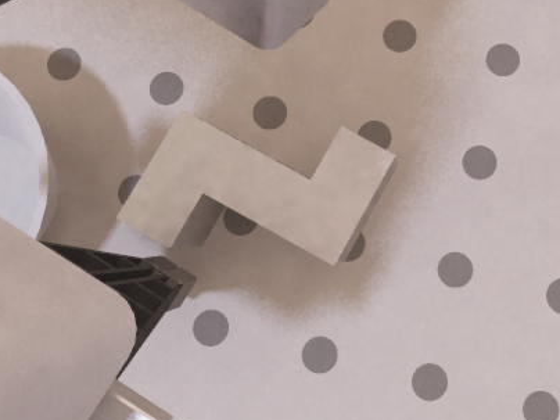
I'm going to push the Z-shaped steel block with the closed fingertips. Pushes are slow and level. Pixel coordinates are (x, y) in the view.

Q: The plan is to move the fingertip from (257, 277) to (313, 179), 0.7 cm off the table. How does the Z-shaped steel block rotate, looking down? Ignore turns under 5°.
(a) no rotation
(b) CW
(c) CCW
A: c
